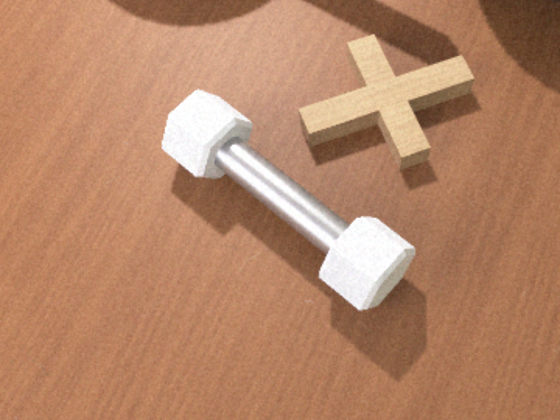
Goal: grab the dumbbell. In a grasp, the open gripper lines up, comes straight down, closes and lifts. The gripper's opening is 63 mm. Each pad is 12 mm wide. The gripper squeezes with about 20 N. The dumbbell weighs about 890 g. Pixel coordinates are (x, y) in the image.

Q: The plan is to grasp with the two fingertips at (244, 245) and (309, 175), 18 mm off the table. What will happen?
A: It's held firmly, and lifts cleanly.
